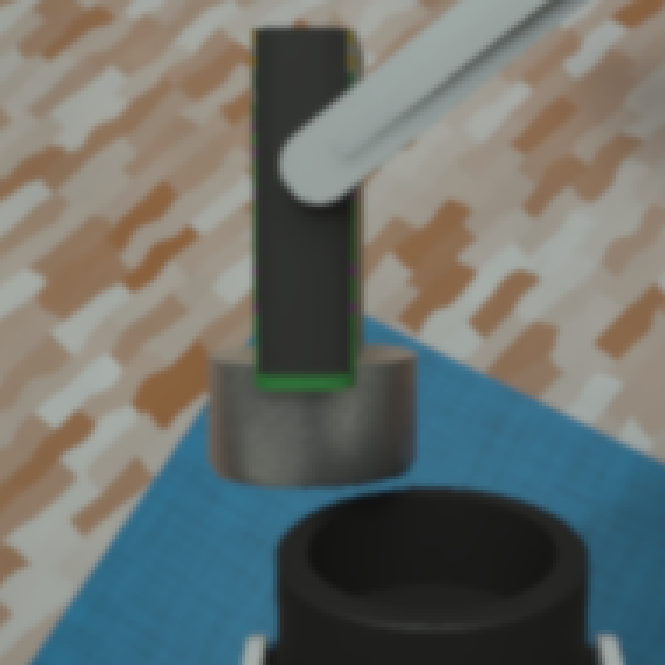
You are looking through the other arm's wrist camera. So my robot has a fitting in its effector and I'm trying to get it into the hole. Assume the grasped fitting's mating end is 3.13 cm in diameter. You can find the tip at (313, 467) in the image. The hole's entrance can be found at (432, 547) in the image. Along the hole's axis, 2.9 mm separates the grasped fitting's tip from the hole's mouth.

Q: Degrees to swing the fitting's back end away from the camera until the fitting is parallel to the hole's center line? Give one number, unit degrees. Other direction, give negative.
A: -11

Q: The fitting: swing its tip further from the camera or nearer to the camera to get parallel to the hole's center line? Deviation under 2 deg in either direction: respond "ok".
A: Further

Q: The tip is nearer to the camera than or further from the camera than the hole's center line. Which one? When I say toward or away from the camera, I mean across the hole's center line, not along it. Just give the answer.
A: Further

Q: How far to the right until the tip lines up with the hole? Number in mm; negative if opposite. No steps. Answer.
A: 16.8
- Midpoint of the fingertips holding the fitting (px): (301, 184)
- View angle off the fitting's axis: 78 deg
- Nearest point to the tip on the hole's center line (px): (432, 528)
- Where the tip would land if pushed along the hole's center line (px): (314, 485)
